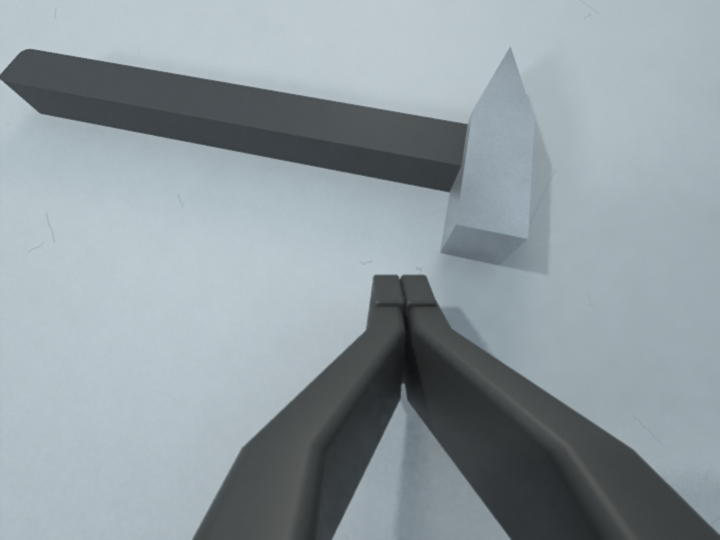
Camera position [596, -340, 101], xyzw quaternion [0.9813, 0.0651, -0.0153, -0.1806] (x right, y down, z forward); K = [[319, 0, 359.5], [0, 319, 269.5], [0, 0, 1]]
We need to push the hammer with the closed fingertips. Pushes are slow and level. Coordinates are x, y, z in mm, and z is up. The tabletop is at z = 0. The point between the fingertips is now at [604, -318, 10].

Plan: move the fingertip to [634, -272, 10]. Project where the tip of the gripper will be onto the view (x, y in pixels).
[499, 191]

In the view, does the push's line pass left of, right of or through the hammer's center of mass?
Right of it

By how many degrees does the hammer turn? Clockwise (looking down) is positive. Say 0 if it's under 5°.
-29

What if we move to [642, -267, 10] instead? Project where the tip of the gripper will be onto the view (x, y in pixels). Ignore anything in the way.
[524, 181]

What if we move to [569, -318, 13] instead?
[278, 296]

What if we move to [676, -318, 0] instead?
[630, 352]

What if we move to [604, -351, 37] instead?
[396, 460]

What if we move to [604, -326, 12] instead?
[395, 341]
